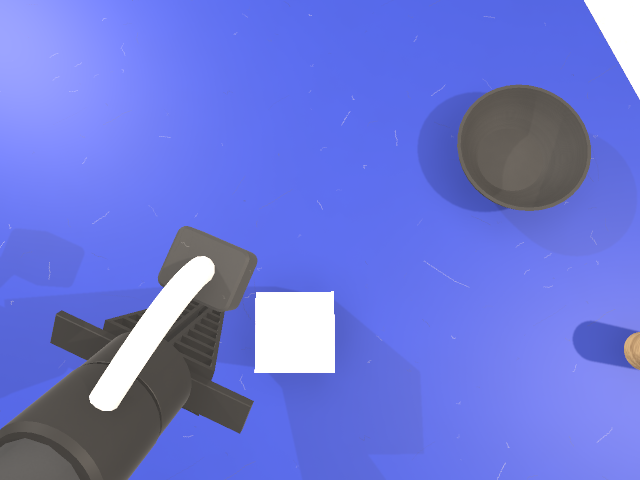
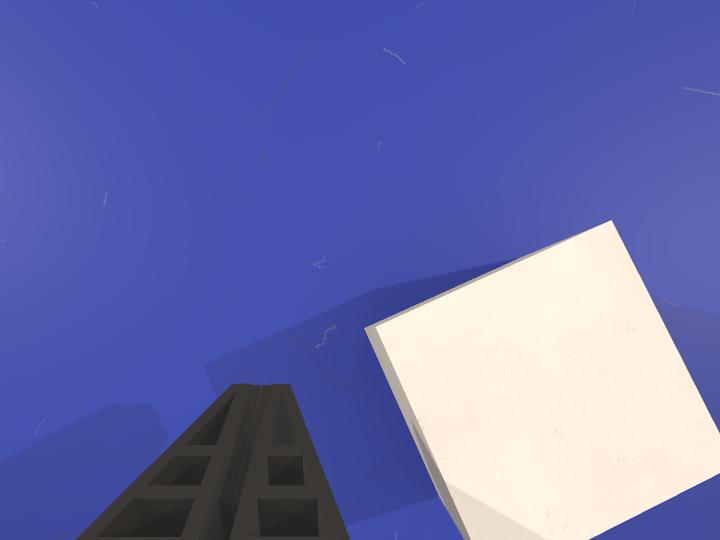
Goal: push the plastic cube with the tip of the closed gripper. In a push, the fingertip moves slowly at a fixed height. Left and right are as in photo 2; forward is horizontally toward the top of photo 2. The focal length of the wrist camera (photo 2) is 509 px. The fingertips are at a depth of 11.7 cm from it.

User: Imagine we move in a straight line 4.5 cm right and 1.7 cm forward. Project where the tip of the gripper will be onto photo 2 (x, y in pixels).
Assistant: (456, 333)

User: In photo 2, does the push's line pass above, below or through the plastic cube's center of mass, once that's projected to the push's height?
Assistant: Above it

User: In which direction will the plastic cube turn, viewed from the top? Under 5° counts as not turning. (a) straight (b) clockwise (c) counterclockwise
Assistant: b

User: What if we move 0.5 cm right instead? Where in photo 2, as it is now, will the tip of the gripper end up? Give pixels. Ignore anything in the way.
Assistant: (286, 408)

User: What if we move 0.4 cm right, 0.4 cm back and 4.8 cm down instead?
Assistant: (299, 399)

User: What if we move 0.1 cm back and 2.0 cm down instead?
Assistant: (274, 399)

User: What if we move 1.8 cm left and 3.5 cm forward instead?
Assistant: (187, 255)

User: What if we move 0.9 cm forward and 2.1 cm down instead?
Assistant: (275, 362)
